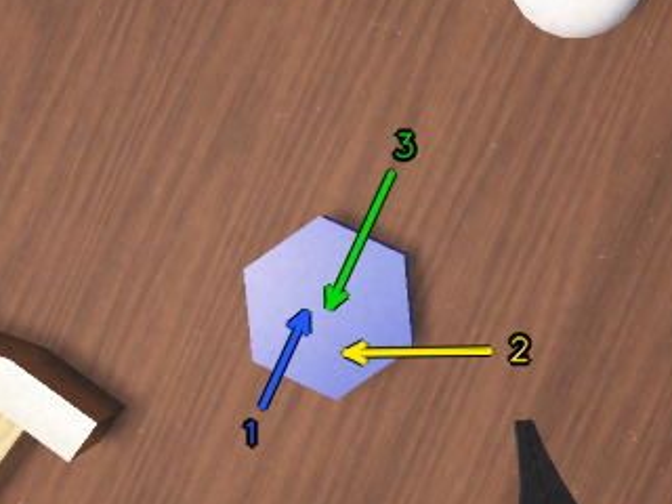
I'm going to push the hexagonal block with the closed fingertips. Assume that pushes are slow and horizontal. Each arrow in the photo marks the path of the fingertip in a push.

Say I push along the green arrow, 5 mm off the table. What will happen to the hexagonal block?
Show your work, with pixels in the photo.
The push goes from [391, 173] to [330, 306].
In the photo, it goes mostly down.
The center of mass is at [331, 305].
The push's line passes through the center of mass.
Pushing down, through the center of mass, slides it with almost no turn.
Answer: It slides along with almost no turn.
